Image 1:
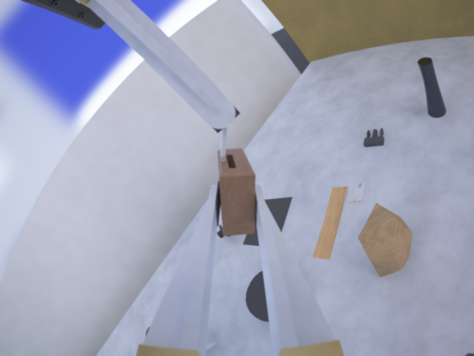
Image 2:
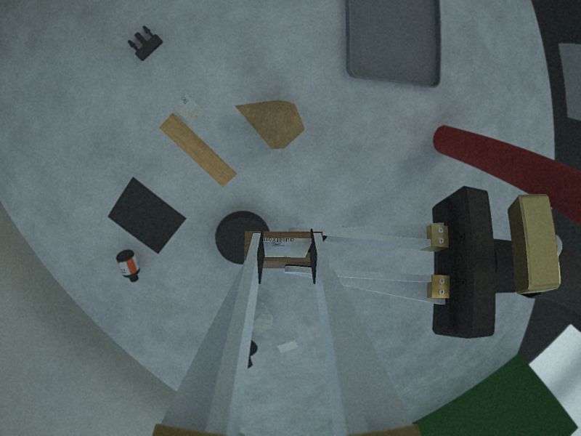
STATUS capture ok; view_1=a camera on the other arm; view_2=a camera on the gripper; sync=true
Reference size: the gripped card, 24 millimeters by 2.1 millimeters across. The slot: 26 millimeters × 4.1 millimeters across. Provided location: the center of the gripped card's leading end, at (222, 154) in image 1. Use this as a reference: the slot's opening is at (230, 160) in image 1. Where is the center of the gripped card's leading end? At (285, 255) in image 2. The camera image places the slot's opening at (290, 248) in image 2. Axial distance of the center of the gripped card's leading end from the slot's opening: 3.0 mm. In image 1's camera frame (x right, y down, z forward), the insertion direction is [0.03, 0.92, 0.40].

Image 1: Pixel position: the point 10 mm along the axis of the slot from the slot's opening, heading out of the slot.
(230, 144)
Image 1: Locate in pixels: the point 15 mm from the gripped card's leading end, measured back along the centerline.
(223, 130)
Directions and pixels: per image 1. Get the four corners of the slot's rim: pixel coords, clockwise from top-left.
(226, 154), (232, 154), (236, 167), (228, 168)
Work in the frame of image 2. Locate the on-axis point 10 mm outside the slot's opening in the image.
(290, 245)
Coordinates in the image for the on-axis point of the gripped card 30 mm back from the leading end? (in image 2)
(287, 241)
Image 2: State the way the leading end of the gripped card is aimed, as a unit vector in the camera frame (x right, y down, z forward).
[-0.04, 0.35, 0.93]
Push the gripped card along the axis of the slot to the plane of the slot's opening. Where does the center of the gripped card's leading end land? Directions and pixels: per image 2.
(285, 256)
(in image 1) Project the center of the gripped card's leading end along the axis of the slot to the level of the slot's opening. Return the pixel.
(222, 159)
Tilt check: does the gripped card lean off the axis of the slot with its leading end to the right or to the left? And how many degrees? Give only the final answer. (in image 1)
left, 5 degrees
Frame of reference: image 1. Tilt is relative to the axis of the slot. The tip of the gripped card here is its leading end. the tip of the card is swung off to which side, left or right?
left
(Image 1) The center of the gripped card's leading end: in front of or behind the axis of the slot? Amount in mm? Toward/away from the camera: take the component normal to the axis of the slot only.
behind, 2.8 mm
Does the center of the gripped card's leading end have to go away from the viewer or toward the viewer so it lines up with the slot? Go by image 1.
toward
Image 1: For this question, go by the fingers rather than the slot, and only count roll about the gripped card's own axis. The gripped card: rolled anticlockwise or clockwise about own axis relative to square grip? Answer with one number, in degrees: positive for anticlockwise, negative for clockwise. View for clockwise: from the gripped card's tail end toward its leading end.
0
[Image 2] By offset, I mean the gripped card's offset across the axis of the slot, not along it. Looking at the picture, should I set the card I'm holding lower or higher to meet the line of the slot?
higher
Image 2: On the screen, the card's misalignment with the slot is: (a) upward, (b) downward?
(b) downward
